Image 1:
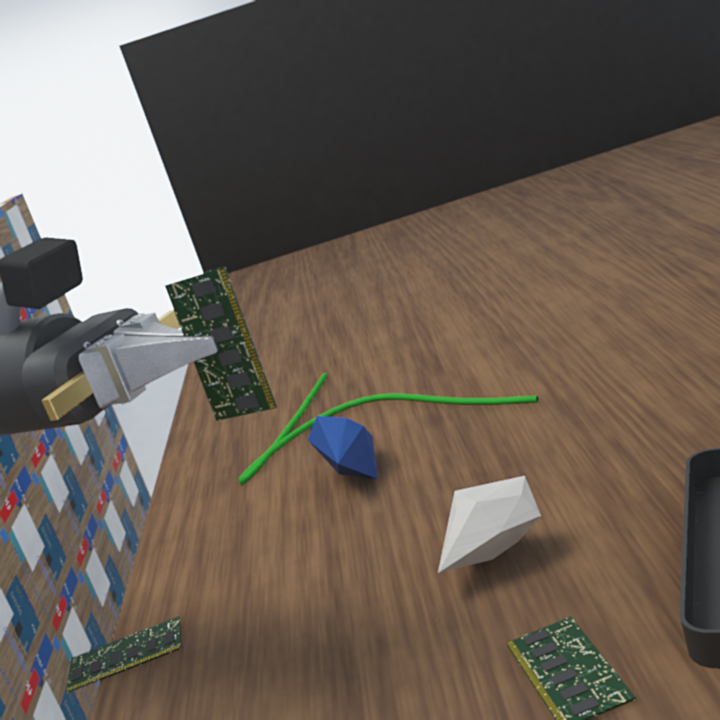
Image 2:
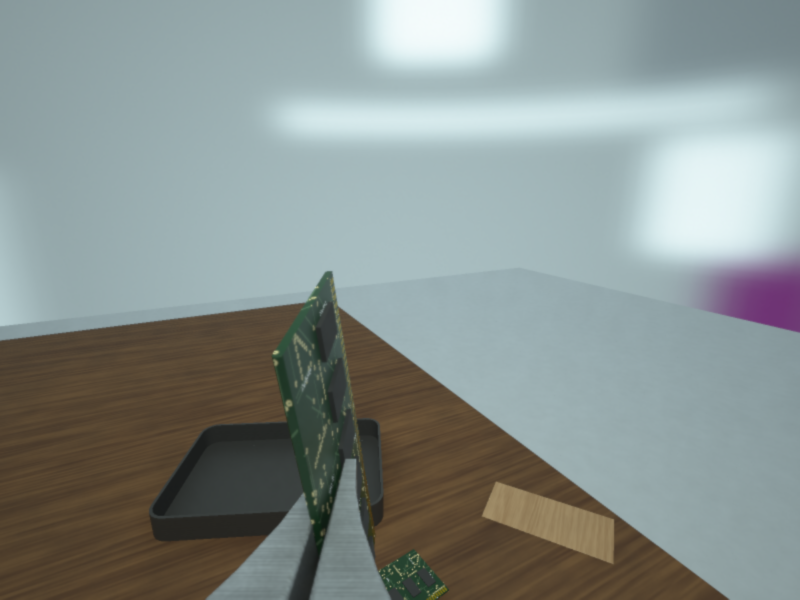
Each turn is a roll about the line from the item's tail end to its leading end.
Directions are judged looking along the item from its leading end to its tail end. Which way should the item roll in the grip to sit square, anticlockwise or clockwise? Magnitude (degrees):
Anticlockwise, 6 degrees
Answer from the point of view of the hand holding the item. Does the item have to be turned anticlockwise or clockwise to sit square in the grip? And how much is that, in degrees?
Clockwise, 6 degrees
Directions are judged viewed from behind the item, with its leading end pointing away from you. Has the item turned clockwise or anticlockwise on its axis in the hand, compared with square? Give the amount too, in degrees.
Anticlockwise, 6 degrees
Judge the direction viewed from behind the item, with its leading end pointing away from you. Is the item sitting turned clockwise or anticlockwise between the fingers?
Anticlockwise
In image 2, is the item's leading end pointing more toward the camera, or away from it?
Away
